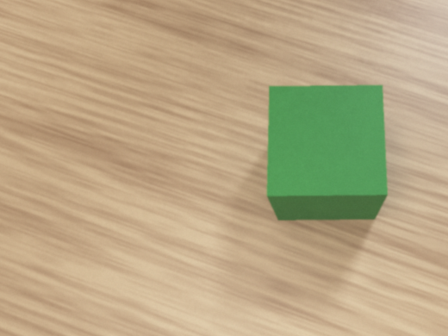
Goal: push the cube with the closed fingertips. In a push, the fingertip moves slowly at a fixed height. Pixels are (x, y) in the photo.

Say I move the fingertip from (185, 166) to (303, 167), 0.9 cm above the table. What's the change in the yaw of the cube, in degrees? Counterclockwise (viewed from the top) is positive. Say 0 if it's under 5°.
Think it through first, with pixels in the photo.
In the photo, it goes mostly right.
The center of mass is at (326, 158). Projected to the push's height, it's at (326, 167).
The push's line passes through the center of mass.
Pushing right, through the center of mass, slides it with almost no turn.
Answer: 0
